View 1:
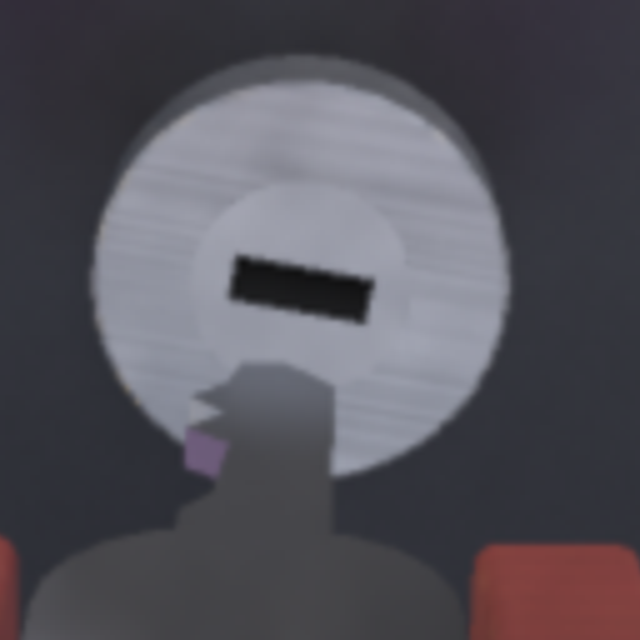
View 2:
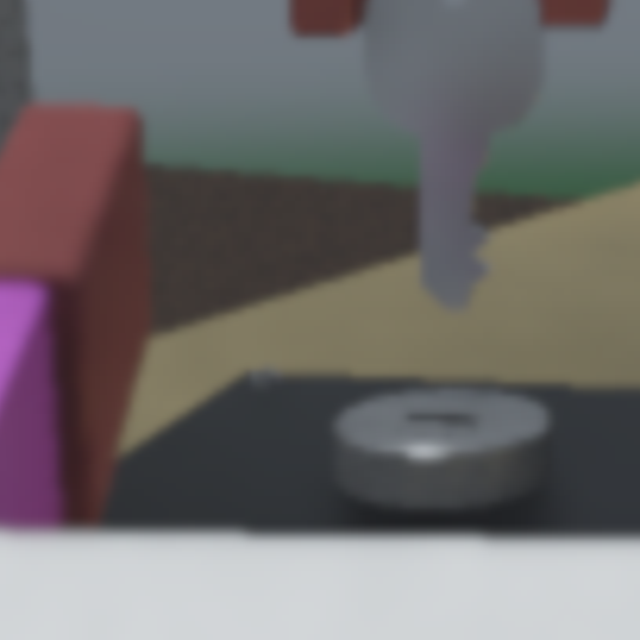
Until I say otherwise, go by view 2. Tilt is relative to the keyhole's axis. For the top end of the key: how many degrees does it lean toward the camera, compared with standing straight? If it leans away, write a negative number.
-6°
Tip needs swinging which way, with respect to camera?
Away from the camera.
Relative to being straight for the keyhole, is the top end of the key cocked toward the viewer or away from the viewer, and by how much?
Away from the viewer, 6°
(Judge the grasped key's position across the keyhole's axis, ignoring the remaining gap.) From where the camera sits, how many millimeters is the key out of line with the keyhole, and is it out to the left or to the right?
3 mm, to the right
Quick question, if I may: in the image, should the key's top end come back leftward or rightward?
It should come back 2° leftward.
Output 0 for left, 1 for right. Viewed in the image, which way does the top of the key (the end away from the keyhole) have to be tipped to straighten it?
0
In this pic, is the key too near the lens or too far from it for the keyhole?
Too far
